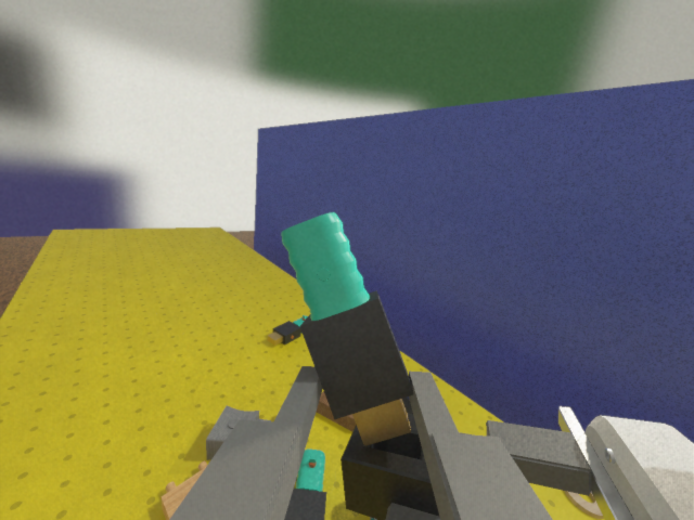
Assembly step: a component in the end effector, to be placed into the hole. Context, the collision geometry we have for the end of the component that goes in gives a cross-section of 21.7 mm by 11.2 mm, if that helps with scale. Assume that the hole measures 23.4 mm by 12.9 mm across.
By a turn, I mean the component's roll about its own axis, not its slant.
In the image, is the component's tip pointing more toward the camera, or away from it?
away
